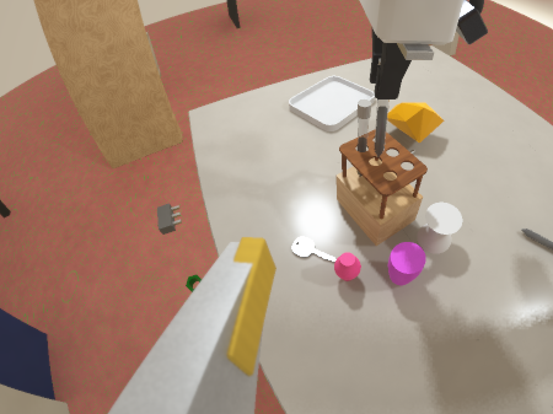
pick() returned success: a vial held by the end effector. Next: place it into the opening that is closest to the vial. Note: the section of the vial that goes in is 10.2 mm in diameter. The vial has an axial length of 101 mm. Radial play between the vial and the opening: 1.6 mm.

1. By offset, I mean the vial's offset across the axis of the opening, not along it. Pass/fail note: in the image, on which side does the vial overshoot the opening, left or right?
Right
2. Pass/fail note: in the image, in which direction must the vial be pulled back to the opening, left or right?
Left
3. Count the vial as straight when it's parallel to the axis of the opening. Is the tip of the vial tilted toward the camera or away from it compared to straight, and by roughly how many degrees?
Toward the camera, 3.6°
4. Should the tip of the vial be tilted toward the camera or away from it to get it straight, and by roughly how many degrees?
Away from the camera, 3.6°
